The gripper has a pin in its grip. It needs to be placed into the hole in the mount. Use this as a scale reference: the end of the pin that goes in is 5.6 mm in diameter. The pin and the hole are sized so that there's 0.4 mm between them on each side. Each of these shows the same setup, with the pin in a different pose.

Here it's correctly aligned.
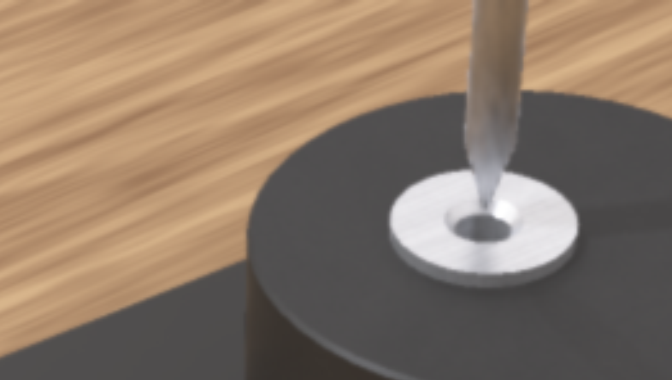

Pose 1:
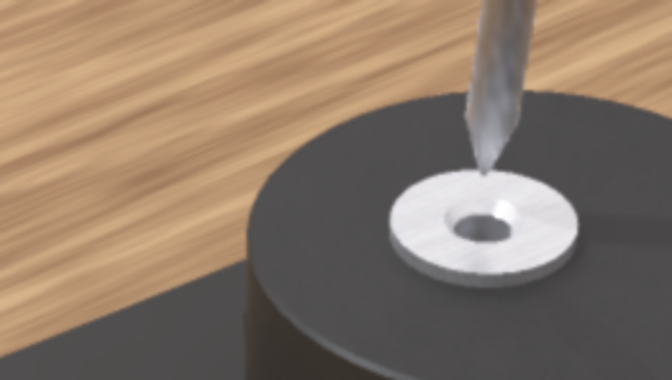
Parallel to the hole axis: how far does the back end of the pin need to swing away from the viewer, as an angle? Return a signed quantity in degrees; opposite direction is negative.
13

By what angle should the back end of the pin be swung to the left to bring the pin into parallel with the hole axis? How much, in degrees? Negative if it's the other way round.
3

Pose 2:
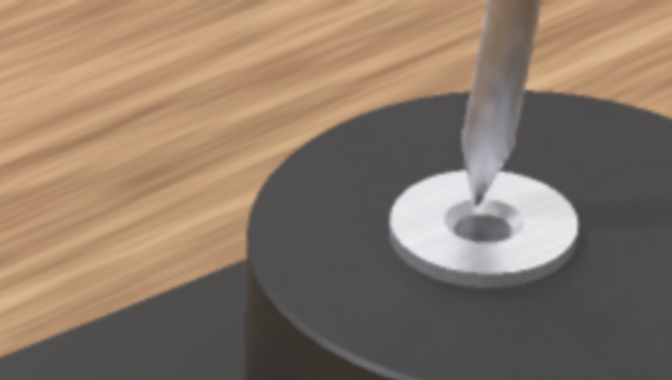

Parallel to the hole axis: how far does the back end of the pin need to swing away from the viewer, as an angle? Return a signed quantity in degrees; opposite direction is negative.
5

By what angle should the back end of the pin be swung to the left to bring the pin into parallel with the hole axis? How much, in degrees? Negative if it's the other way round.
5

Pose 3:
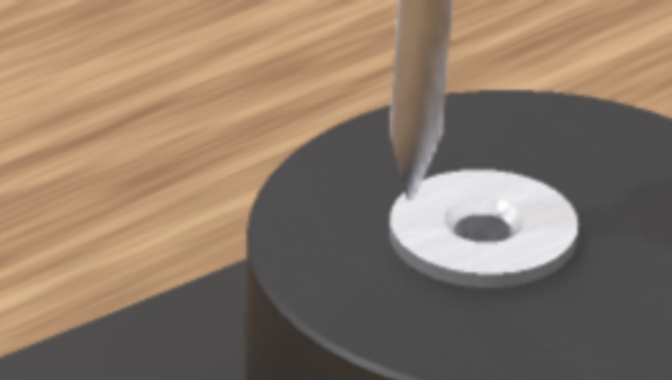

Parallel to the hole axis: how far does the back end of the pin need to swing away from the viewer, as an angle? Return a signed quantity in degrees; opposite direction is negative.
0

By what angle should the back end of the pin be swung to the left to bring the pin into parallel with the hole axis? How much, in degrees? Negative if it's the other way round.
1

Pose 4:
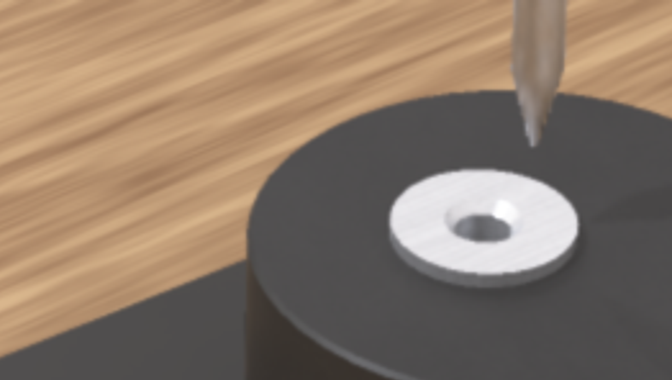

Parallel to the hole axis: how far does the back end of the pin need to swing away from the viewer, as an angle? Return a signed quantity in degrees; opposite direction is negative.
-10

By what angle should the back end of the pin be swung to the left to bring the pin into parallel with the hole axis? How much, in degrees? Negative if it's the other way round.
-2

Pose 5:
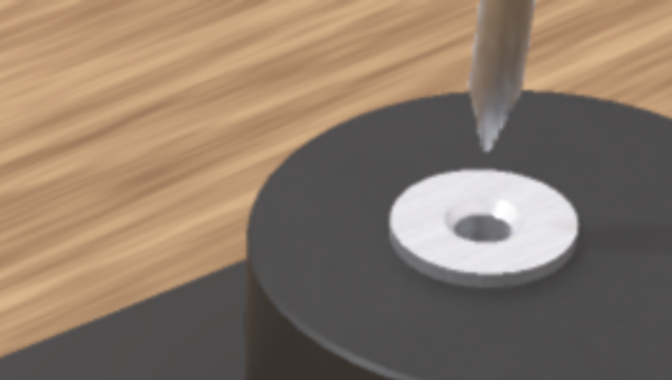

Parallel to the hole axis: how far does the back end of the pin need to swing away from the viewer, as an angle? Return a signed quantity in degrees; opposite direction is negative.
8

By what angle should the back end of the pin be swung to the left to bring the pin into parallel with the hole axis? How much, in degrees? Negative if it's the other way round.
3

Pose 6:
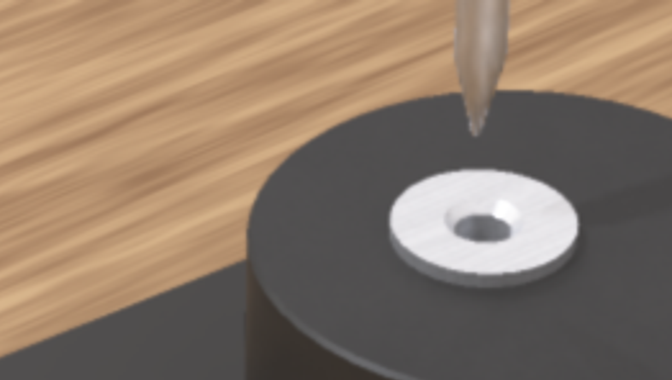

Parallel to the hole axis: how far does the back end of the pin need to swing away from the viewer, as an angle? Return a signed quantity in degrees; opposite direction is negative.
-13

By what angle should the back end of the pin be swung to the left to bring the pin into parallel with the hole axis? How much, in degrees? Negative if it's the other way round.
-1

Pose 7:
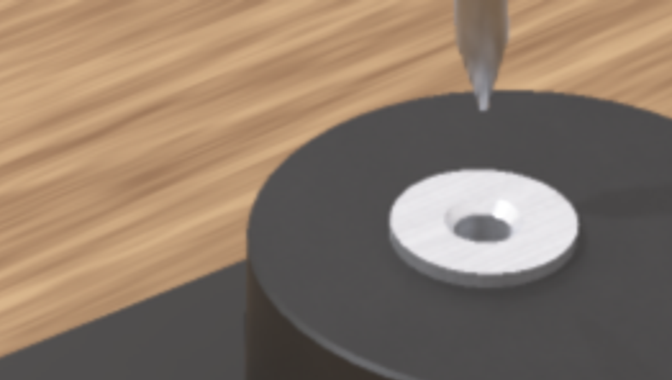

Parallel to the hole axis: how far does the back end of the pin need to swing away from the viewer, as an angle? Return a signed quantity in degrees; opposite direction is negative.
2

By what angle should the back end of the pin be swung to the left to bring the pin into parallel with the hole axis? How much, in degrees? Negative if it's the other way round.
-5
